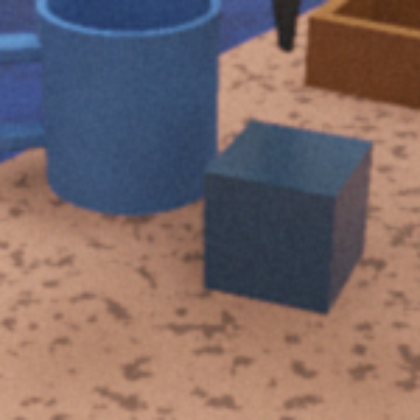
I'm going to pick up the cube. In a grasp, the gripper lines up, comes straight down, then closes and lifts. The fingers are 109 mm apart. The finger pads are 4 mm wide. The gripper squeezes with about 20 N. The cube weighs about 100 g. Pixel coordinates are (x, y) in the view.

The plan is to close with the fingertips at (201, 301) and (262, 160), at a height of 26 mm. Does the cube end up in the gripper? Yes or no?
Yes
